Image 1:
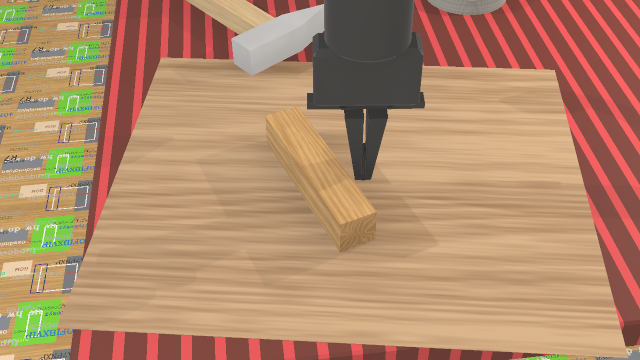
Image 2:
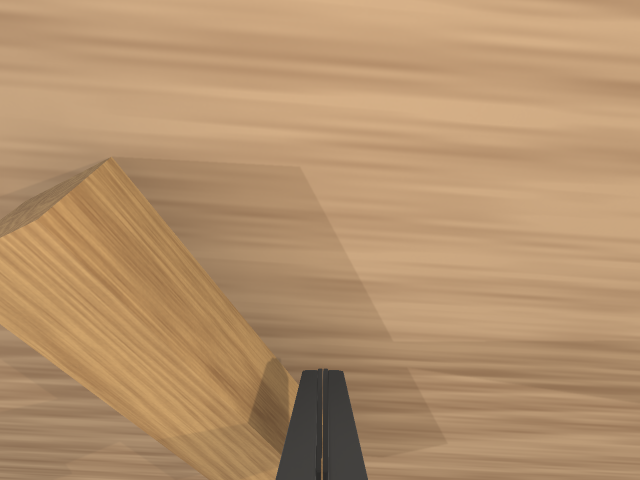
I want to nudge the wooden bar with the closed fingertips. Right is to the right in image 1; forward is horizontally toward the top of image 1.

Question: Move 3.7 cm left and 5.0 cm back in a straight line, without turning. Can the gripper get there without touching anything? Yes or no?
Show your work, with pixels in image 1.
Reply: Path of the gripper's tip: [362, 176] to [316, 221]
Height above the table: 1.2 cm to 1.2 cm
After 0.9 cm, a finger hits the wooden bar at [346, 172].
Answer: No
